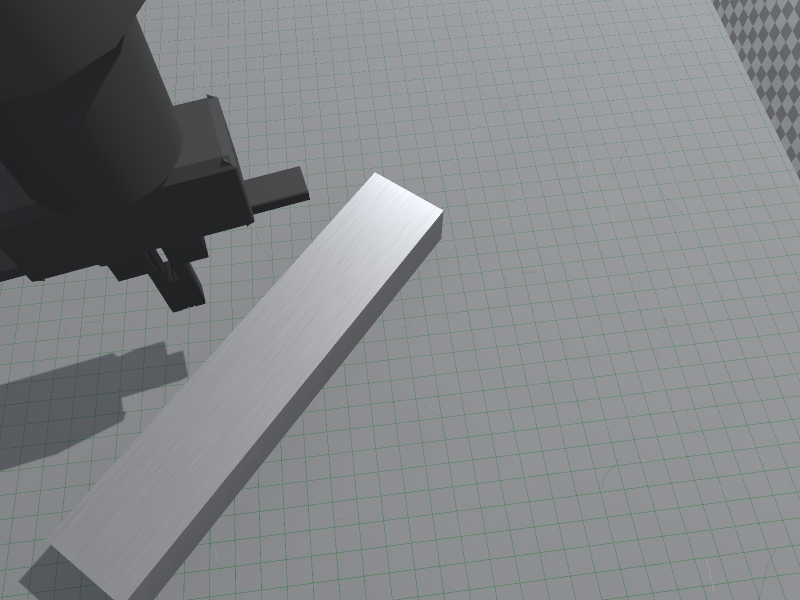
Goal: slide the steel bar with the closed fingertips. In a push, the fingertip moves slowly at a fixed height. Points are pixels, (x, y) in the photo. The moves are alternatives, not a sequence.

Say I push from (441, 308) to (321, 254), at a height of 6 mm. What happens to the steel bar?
It slides, and turns counterclockwise by about 20° (seen from above).

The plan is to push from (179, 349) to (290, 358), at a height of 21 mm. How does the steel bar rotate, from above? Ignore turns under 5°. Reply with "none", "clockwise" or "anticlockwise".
none

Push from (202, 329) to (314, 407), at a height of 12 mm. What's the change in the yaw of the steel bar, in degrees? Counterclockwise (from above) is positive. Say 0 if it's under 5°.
15

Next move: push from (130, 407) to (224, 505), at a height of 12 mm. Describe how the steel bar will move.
It slides, and turns counterclockwise by about 25° (seen from above).

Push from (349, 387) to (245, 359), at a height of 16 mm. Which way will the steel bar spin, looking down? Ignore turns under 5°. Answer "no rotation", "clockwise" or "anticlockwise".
no rotation
